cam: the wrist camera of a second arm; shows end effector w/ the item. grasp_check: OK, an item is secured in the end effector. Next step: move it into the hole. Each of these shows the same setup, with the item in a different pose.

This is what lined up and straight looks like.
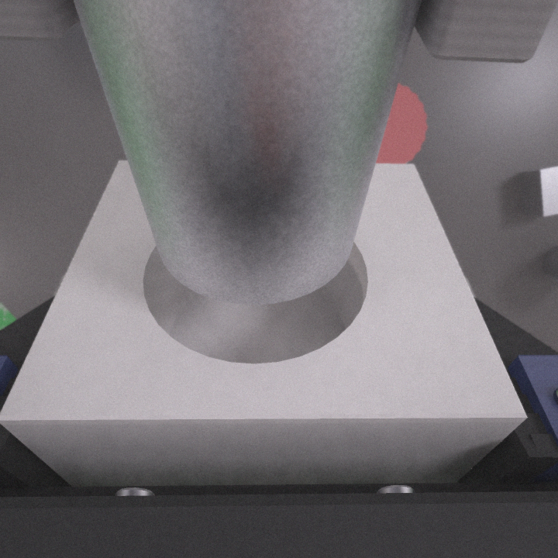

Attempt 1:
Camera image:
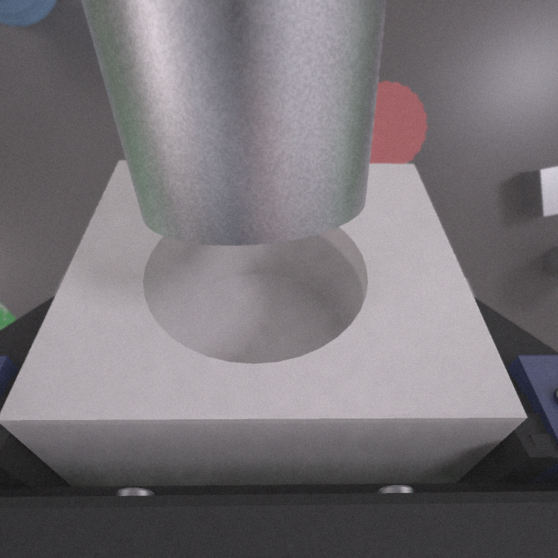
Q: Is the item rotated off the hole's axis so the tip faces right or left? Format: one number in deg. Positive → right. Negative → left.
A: 3
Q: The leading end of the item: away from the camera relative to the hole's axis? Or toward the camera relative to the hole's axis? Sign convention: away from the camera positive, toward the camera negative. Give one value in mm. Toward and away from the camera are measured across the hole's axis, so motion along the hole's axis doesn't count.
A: -2.8
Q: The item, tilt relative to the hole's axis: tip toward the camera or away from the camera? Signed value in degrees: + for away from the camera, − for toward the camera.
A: -19
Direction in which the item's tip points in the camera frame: [0.05, 0.88, 0.48]
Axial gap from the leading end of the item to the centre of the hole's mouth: 16.9 mm

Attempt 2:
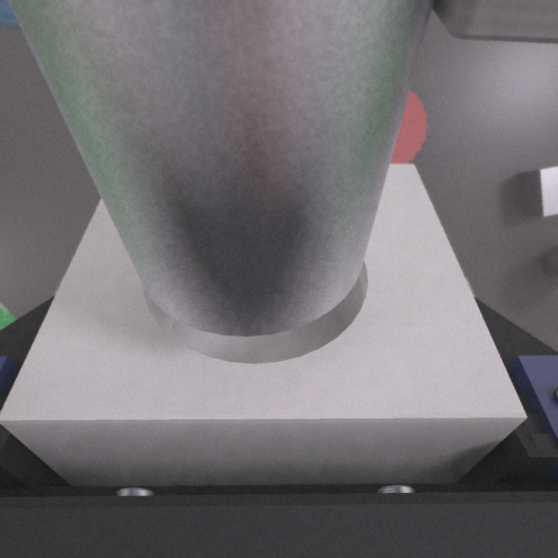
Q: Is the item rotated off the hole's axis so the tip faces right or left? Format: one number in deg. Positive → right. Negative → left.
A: 2
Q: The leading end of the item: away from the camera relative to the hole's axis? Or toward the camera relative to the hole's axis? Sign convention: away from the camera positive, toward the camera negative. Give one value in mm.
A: -8.3
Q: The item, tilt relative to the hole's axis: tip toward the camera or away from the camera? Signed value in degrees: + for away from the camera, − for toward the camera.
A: 0
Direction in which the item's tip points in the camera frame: [0.01, 0.68, 0.74]
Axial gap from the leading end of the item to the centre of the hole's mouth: 13.2 mm
